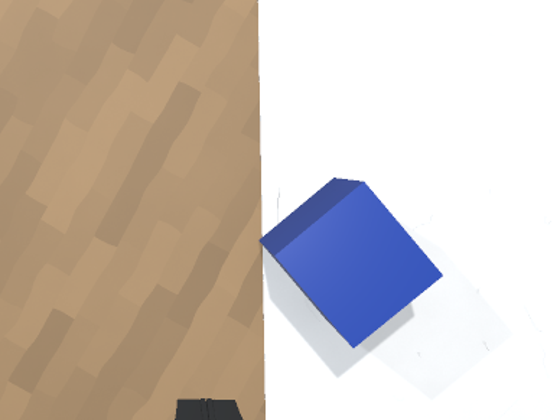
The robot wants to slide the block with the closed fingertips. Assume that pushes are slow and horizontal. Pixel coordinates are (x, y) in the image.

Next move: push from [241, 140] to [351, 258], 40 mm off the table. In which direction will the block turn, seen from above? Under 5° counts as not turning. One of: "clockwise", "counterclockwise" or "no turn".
no turn
